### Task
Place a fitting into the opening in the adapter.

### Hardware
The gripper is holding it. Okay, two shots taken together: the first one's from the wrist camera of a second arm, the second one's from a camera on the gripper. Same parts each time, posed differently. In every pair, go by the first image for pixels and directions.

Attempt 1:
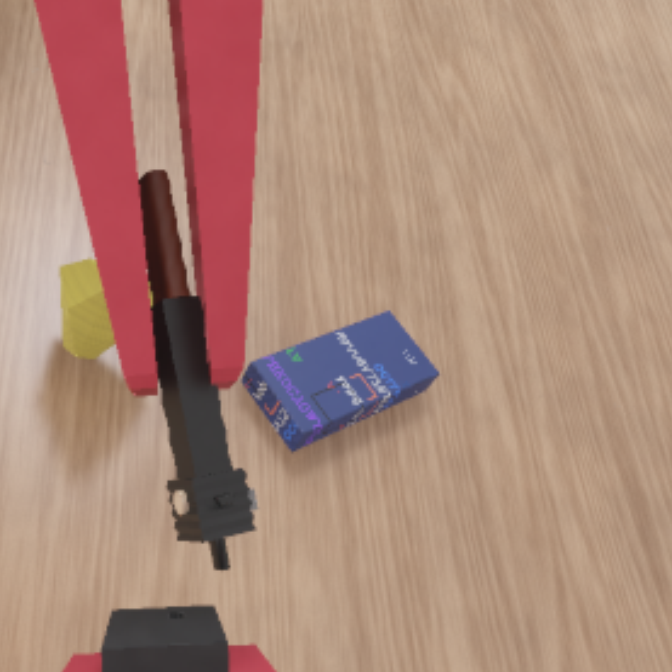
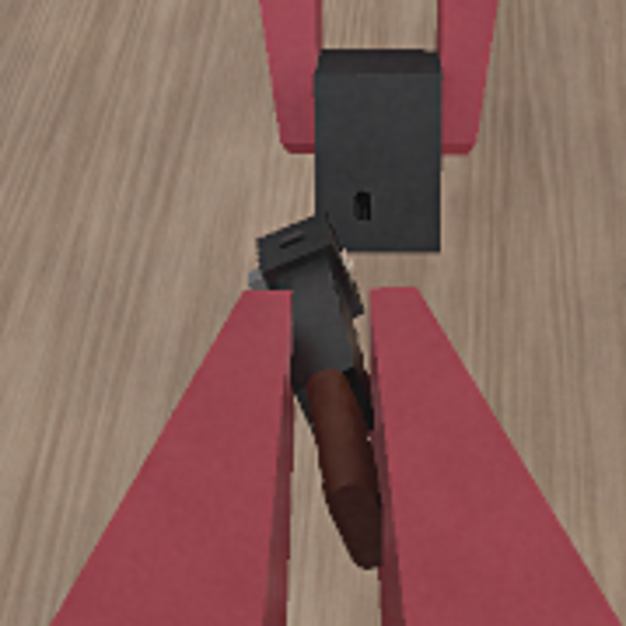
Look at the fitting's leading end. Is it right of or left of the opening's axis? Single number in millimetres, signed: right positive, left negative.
7.1
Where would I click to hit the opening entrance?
(176, 615)

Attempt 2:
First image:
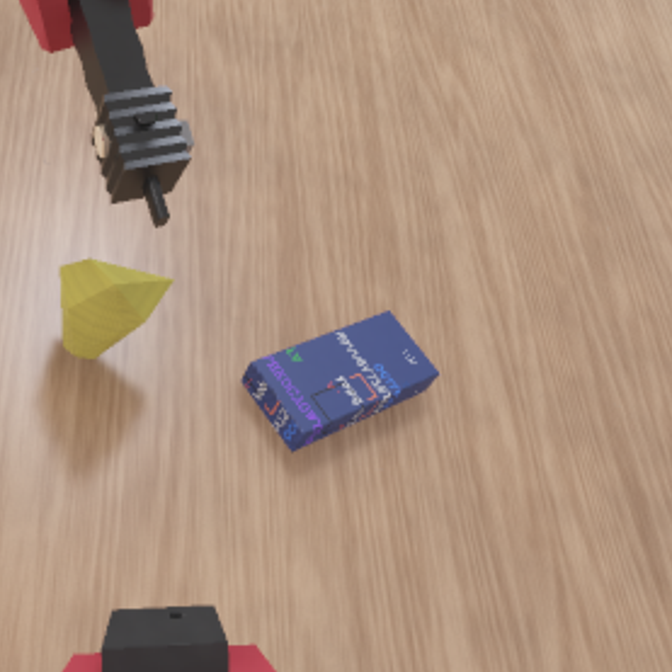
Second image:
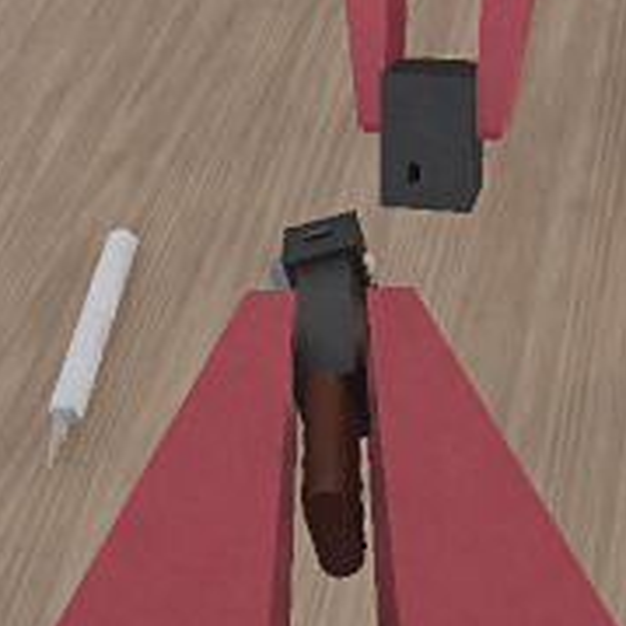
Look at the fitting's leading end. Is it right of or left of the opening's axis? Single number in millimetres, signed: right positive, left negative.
0.2
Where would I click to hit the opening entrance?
(176, 615)

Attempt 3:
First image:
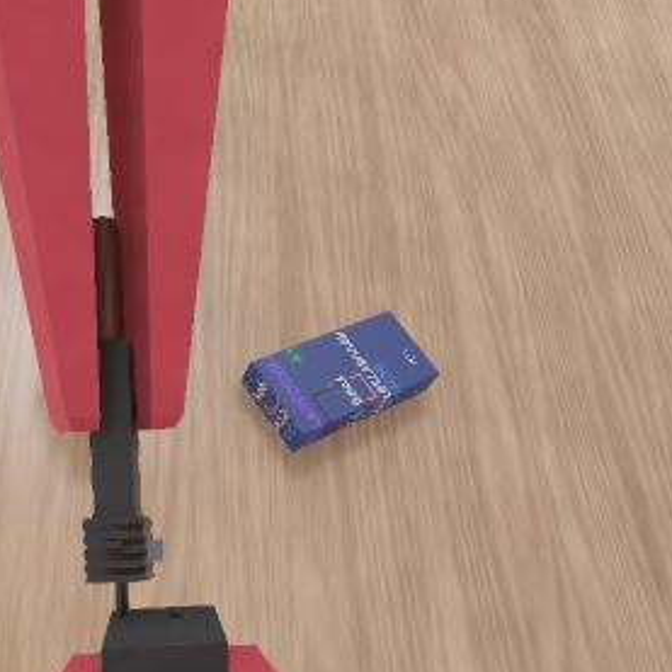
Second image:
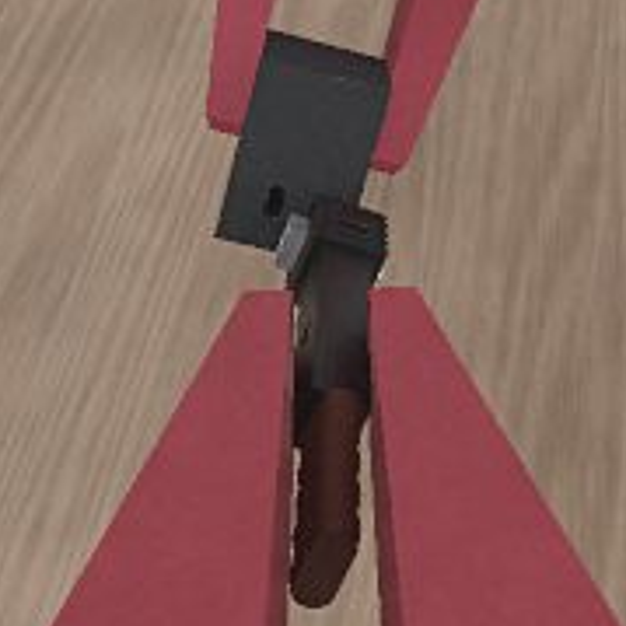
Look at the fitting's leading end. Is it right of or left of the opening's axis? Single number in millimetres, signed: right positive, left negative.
-8.0
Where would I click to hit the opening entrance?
(176, 615)

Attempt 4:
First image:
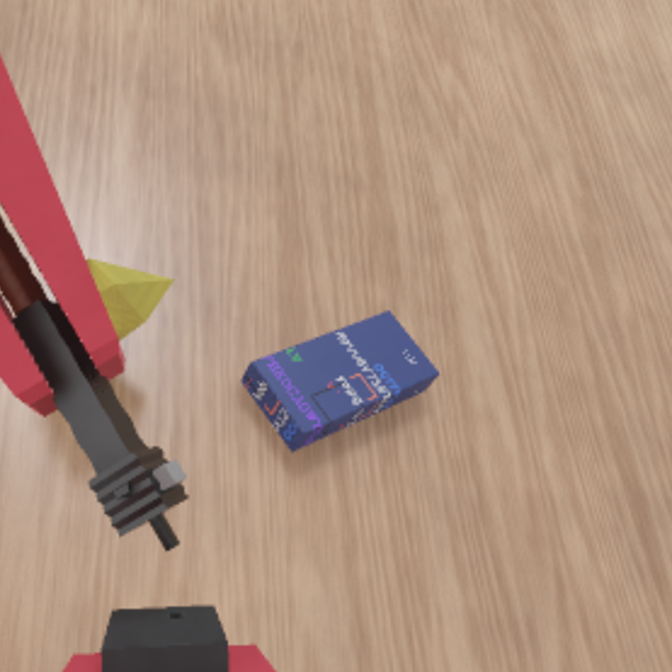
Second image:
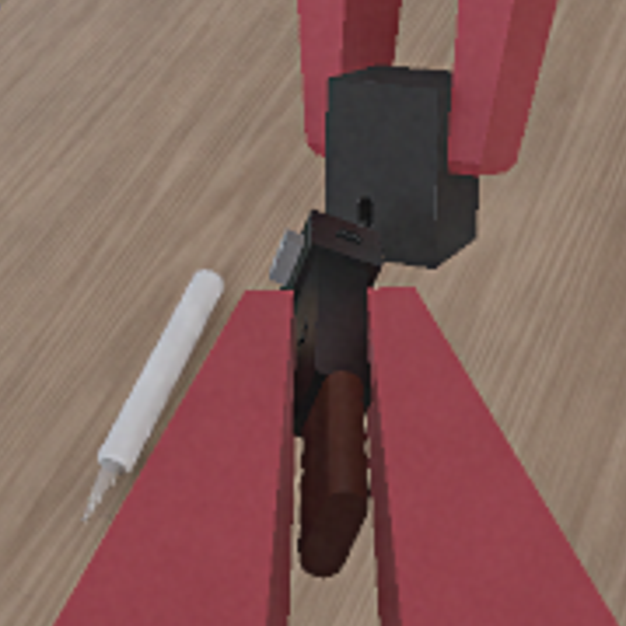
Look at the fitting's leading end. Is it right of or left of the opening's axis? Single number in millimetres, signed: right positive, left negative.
-0.1
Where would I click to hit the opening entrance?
(176, 615)

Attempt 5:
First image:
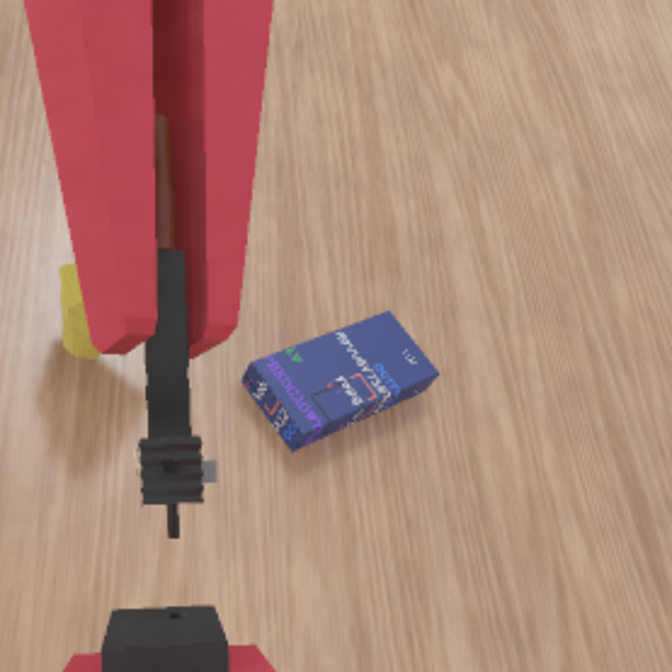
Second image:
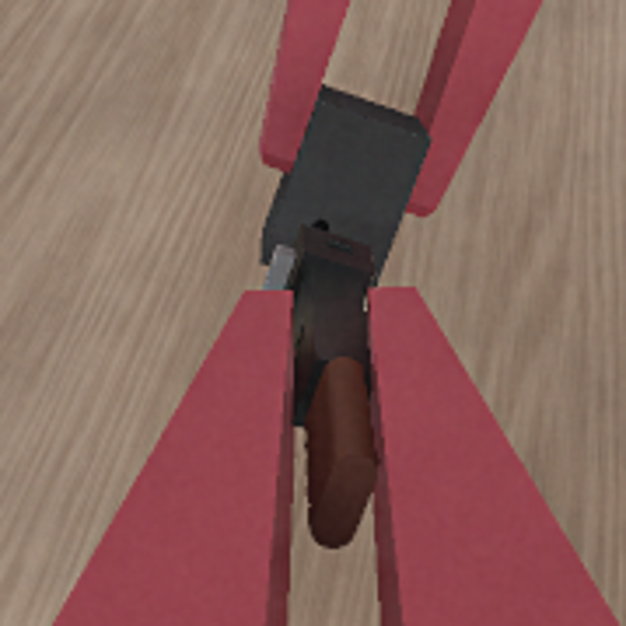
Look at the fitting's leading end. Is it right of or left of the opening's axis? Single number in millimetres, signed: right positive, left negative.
0.0
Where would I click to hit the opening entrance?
(176, 615)
